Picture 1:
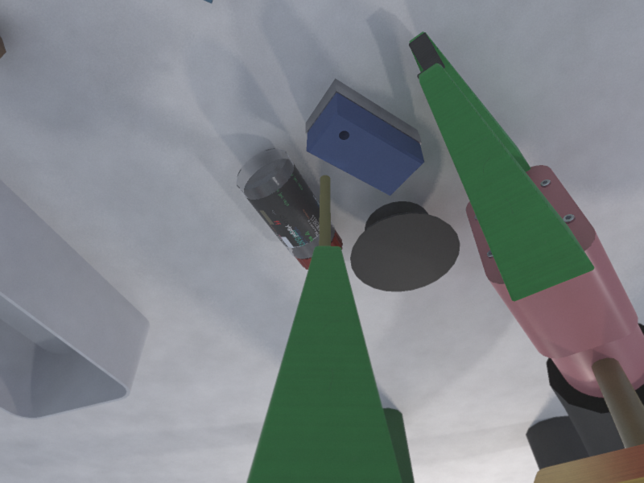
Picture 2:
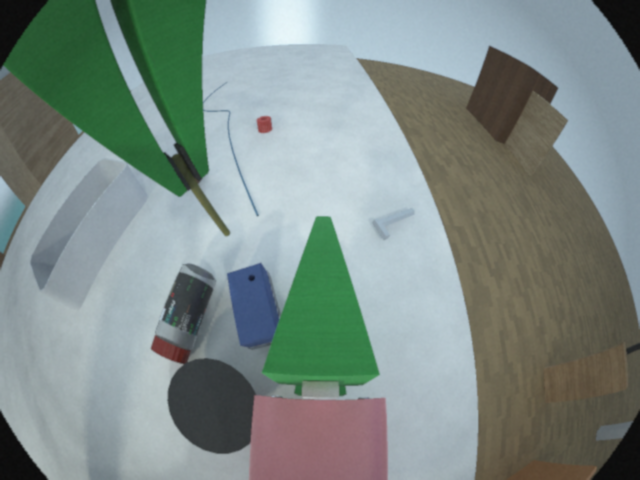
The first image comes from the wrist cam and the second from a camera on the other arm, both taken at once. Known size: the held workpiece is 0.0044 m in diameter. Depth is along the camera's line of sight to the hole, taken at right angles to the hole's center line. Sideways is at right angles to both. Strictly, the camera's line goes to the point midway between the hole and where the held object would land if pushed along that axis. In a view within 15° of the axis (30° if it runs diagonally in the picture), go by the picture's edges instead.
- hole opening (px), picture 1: (344, 135)
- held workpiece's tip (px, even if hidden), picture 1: (325, 178)
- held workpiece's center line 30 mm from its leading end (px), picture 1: (324, 229)
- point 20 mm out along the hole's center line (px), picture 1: (345, 159)
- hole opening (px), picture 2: (251, 277)
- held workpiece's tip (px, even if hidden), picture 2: (227, 233)
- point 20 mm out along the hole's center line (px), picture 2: (241, 266)
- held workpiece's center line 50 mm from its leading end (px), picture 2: (186, 174)
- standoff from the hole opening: 42 mm
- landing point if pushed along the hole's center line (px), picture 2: (249, 263)
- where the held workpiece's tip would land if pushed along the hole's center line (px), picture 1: (325, 123)
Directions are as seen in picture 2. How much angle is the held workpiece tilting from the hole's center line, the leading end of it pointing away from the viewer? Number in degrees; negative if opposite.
0
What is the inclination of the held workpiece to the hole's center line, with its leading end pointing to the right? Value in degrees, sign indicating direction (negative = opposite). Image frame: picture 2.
1
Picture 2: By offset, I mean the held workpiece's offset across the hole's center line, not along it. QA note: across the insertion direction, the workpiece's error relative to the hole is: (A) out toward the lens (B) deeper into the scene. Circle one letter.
B
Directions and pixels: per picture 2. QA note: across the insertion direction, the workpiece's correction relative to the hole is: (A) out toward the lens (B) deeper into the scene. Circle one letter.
A
